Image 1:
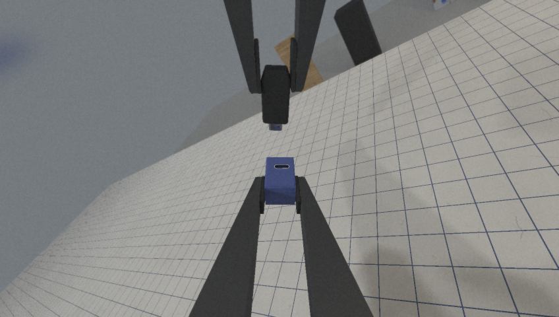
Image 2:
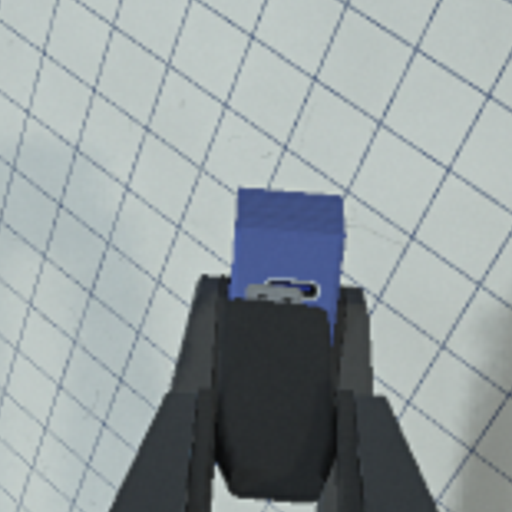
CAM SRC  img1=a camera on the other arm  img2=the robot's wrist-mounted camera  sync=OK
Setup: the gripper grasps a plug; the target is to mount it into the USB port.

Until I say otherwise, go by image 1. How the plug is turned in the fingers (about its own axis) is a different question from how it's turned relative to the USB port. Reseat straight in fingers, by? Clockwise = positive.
-7°

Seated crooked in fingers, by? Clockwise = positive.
+7°

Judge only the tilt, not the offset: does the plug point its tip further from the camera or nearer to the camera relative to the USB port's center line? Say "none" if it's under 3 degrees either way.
further

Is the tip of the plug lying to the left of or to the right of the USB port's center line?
left

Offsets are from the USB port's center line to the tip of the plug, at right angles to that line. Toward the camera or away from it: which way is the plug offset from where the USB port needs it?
Away

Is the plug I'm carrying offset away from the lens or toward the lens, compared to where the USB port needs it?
It's offset away from the lens.

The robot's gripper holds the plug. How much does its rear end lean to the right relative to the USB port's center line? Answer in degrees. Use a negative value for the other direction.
1
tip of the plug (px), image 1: [275, 129]
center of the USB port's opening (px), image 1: [281, 166]
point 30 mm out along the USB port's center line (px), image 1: [281, 126]
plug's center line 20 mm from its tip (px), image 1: [275, 101]
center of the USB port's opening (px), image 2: [291, 289]
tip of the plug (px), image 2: [273, 291]
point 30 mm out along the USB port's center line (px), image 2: [292, 394]
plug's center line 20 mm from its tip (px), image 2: [274, 380]
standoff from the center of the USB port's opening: 20.4 mm
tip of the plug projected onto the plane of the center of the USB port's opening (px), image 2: [274, 227]
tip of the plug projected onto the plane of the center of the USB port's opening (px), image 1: [276, 155]

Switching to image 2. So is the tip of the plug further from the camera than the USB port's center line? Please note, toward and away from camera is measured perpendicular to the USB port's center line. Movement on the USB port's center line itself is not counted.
no

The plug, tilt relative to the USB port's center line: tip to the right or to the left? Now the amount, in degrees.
1 degree left
